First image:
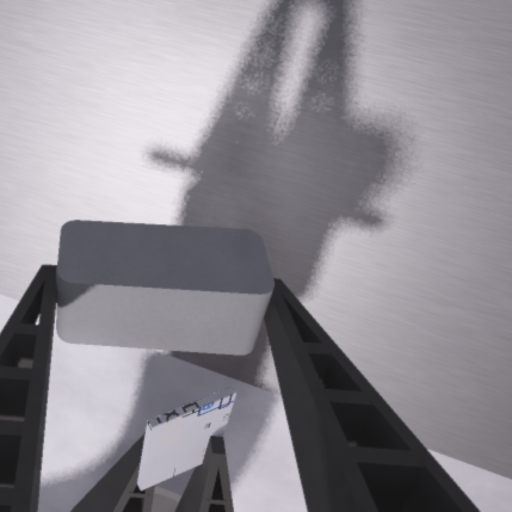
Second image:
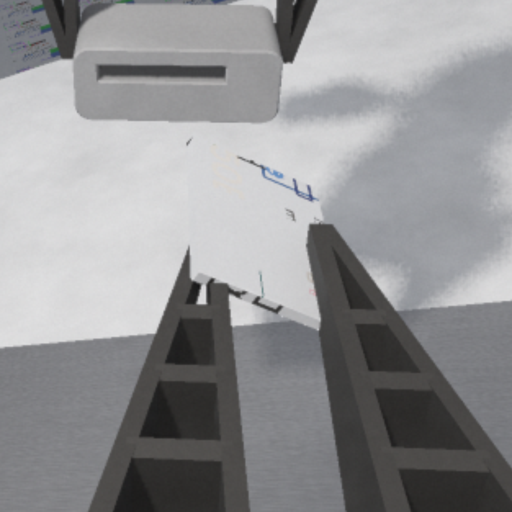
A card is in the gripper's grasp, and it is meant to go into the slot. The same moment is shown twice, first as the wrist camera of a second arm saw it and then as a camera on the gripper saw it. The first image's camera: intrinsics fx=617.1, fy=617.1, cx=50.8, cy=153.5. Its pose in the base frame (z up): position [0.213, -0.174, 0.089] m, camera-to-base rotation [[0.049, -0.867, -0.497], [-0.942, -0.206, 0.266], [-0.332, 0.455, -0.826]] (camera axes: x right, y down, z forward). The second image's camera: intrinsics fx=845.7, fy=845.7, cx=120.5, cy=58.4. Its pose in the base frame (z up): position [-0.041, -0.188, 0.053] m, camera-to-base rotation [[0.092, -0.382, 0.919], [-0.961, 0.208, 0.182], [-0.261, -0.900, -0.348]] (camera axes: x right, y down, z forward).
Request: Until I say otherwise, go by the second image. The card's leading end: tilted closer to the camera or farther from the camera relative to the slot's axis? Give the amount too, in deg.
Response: Farther, 1 deg

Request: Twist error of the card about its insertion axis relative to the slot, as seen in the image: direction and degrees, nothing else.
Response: clockwise 27°

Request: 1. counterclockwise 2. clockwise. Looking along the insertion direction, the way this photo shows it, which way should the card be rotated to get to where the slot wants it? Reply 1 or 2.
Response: 1

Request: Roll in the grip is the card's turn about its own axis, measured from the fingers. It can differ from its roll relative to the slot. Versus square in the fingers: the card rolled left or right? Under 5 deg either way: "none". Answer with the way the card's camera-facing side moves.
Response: Right

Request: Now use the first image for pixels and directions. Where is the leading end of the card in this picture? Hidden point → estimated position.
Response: (192, 406)

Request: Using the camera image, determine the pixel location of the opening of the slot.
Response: (139, 326)

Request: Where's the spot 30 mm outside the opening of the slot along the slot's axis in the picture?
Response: (128, 402)

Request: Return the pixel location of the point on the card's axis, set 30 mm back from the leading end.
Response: (178, 466)

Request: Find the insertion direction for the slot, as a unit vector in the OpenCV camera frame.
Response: [0.00, -0.79, -0.61]

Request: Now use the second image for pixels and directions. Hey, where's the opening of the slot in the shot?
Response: (161, 74)

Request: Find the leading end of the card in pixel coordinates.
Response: (251, 165)

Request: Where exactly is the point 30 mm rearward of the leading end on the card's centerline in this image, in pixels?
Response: (270, 295)

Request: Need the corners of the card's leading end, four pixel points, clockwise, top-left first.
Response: (192, 133), (315, 186), (308, 195), (186, 142)

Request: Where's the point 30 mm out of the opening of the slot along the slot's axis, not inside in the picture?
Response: (159, 167)

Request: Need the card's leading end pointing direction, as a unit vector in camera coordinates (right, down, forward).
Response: [0.05, -0.50, 0.87]

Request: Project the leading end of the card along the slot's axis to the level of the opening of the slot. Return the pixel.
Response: (239, 74)

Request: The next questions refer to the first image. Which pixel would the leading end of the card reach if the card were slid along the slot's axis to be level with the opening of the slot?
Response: (212, 332)
